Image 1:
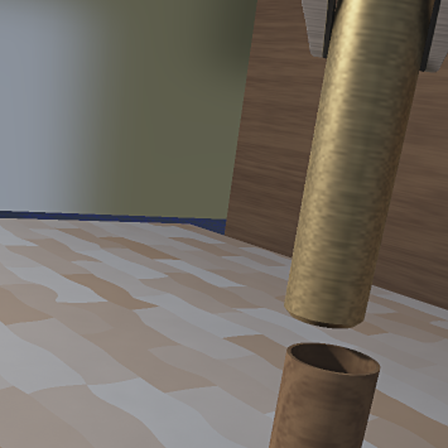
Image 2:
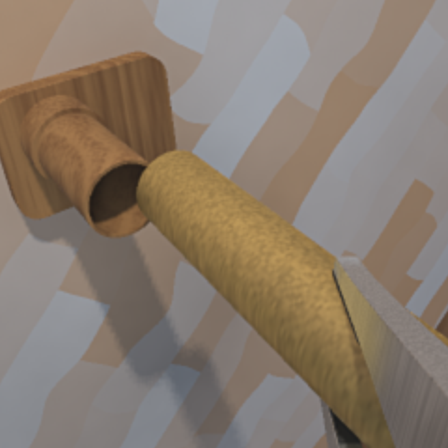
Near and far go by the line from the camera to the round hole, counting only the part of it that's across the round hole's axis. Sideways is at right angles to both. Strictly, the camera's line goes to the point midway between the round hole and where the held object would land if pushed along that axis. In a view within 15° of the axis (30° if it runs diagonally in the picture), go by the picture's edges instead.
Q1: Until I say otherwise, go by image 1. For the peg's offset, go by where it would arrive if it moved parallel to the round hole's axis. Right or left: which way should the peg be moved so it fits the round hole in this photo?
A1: right
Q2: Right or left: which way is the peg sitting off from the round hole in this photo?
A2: left
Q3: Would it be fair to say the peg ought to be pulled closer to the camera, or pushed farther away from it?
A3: pulled
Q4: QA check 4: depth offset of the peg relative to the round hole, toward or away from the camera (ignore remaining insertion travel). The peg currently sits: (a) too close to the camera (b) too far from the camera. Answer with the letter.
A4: b
